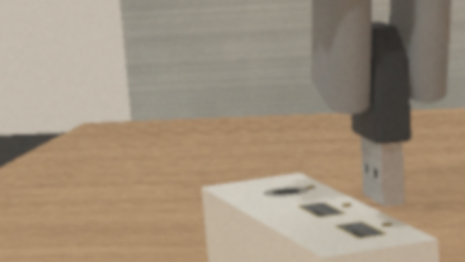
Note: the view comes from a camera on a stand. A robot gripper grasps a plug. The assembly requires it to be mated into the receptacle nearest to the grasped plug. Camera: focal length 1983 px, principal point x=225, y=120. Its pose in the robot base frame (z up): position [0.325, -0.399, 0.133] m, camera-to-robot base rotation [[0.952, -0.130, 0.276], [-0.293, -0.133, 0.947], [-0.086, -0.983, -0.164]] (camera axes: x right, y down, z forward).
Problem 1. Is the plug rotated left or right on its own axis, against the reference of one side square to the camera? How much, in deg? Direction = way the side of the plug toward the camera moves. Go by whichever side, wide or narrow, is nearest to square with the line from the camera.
18° right
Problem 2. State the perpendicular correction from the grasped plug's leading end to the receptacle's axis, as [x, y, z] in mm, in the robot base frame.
[-5.0, 0.4, 0.0]
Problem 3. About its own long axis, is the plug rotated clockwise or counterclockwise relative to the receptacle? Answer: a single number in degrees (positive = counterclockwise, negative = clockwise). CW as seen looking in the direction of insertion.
-3
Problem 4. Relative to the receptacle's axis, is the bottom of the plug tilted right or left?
Left
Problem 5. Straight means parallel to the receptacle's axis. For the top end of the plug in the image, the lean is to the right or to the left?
right
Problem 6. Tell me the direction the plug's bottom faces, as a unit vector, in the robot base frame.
[-0.03, 0.01, -1.00]
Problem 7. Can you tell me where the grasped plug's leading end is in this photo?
x=383, y=199
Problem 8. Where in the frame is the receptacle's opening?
x=360, y=230
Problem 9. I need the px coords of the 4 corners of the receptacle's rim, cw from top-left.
x=335, y=225, x=361, y=221, x=385, y=234, x=359, y=238
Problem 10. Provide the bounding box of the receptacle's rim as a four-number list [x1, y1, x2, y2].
[335, 221, 385, 238]
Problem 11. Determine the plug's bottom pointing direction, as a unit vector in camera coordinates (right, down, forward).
[0.05, 0.99, 0.16]
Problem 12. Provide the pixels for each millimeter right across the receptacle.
5.3
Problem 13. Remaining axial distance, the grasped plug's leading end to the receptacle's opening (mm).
5.2 mm
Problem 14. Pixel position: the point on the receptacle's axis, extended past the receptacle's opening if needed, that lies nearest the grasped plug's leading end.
x=358, y=202
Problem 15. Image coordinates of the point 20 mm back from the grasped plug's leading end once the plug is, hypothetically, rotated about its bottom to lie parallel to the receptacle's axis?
x=376, y=95
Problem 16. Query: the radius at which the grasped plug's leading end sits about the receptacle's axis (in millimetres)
5.1
